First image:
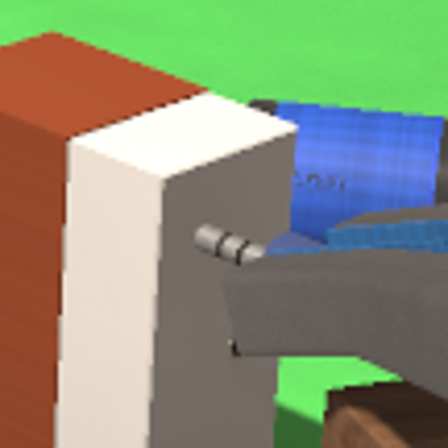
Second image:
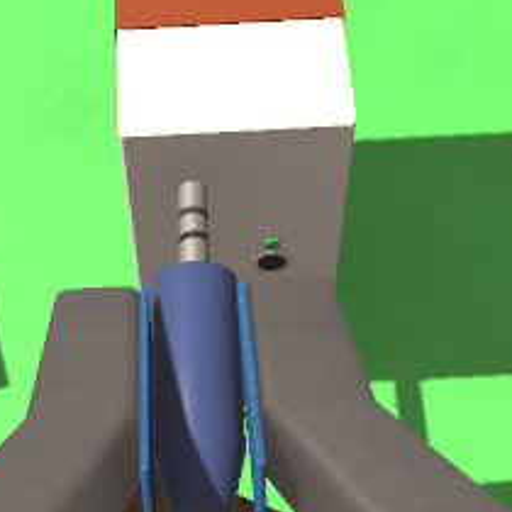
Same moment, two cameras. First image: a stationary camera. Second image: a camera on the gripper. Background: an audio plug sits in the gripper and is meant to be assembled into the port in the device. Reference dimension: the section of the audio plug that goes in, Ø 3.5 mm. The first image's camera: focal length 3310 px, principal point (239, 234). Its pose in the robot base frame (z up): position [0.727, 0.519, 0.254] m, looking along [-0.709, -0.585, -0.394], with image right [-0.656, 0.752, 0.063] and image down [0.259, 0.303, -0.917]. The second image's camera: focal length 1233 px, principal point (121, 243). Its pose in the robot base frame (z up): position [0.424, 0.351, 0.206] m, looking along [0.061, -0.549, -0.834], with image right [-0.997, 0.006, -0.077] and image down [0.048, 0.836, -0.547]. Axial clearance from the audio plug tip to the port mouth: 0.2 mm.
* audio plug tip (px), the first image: (200, 236)
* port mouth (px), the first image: (241, 342)
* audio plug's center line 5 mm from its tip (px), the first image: (228, 247)
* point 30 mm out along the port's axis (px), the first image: (415, 417)
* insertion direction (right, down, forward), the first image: [-0.75, -0.30, 0.58]
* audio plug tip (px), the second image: (192, 186)
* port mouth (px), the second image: (271, 262)
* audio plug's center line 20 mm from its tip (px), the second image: (196, 329)
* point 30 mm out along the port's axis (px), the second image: (289, 472)
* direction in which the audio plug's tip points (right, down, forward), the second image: [0.01, -0.83, 0.55]
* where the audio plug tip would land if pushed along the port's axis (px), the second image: (192, 185)
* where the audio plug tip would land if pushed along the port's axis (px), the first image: (199, 235)

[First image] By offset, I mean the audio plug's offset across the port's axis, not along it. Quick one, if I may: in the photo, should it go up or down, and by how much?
Down, 11 mm

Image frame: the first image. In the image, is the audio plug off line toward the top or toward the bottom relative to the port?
Toward the top

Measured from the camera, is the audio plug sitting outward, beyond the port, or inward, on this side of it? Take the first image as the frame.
Inward

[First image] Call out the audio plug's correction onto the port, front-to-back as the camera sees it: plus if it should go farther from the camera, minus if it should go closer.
+18 mm
